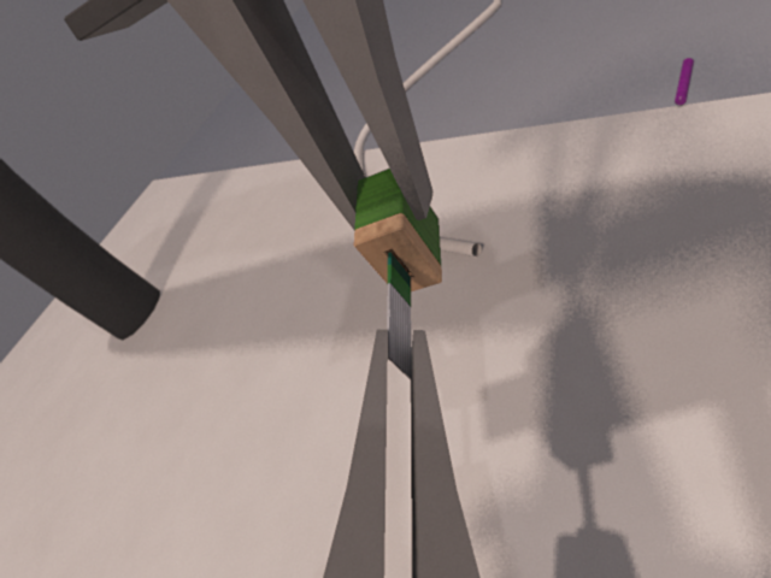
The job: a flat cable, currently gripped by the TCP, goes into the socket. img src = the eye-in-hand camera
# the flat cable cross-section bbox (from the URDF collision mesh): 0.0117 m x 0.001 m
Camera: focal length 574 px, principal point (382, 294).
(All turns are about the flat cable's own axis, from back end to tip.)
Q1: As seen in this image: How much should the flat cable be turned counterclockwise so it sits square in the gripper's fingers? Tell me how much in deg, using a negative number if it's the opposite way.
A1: -29
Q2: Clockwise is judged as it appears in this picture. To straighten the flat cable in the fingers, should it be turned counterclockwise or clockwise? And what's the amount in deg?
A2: 29° clockwise
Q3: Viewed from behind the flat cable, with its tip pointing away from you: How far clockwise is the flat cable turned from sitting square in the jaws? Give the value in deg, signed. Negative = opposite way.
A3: -29
